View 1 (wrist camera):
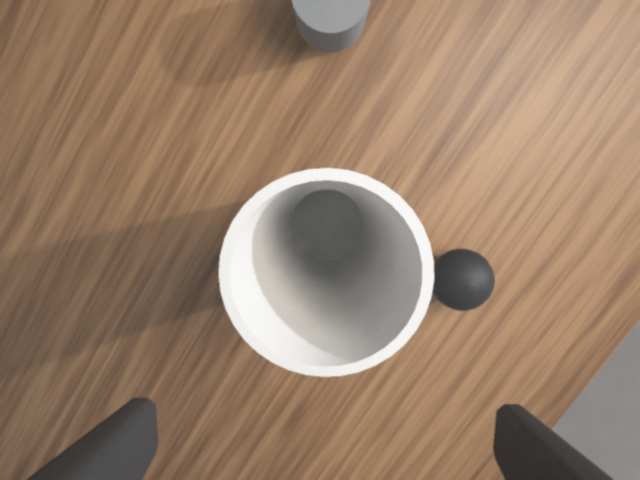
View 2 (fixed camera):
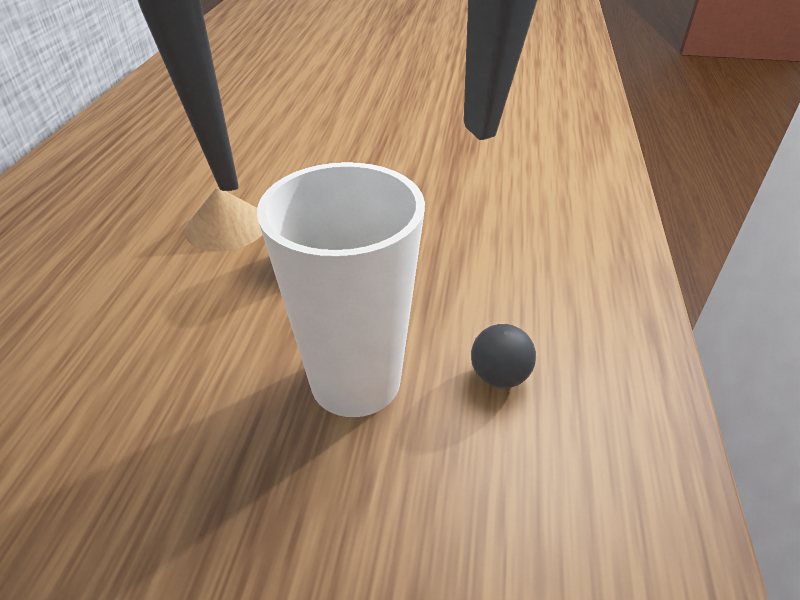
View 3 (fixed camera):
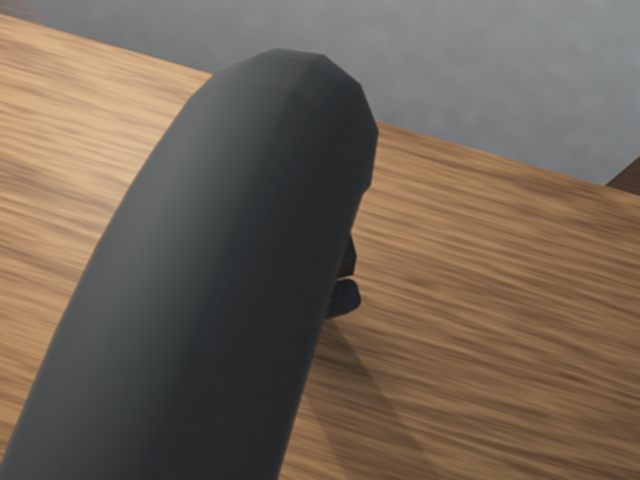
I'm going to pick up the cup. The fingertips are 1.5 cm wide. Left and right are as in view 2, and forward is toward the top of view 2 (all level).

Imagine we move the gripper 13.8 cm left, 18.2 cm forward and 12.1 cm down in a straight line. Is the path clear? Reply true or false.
true
